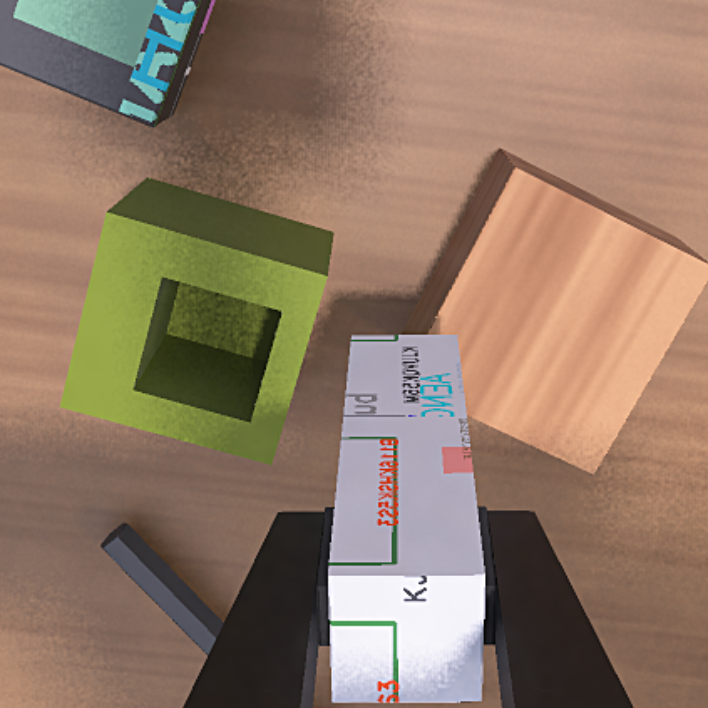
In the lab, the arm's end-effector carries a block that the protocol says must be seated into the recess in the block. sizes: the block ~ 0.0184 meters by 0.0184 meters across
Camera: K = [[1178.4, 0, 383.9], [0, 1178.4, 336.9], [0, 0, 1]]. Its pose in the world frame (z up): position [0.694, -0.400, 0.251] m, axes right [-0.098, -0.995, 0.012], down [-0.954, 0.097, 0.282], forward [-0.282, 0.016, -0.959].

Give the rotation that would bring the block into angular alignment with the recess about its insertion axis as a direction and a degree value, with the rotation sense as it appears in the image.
clockwise 17.5 deg

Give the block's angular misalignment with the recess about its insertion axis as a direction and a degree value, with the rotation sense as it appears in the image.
anticlockwise 17.5 deg

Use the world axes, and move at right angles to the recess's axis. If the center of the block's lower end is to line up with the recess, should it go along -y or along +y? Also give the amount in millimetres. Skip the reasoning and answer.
35.0 mm +y

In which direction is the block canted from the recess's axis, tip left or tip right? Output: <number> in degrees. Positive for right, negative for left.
0.2

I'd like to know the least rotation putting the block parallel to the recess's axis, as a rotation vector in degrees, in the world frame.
[2, 6, 0]

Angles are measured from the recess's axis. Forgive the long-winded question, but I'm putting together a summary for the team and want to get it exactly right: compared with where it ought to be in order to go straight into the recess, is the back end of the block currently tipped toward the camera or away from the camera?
Away

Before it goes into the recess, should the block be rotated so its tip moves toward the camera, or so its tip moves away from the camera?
It should be rotated so its tip moves away from the camera.

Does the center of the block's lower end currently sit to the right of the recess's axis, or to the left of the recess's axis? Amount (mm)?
35.7 mm right

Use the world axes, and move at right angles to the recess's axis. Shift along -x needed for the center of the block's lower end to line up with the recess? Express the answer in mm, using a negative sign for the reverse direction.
-7.6

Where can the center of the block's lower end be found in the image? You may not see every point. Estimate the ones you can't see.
(404, 382)

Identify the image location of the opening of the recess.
(207, 351)

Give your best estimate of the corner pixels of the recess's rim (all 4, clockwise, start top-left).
(161, 276), (282, 311), (250, 422), (132, 390)

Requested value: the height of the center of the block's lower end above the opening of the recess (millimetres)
5.8

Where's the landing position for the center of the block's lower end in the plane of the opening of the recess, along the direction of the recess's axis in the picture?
(403, 372)
